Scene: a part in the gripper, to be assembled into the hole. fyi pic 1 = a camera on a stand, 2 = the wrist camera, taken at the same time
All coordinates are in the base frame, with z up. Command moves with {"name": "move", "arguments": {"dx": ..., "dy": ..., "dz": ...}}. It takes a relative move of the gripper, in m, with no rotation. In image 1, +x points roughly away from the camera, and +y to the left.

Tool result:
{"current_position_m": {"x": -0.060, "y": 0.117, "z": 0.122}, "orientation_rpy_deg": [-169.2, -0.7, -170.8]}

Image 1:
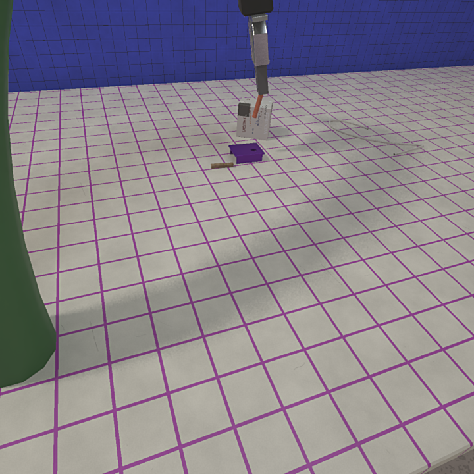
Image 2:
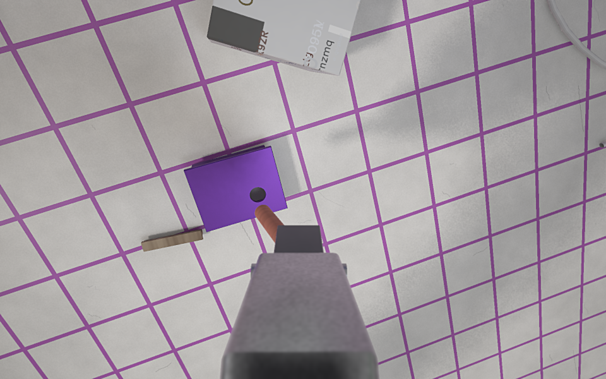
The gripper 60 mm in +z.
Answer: {"name": "move", "arguments": {"dx": 0.000, "dy": 0.000, "dz": 0.060}}
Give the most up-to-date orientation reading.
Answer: [-169.2, -0.7, -170.8]
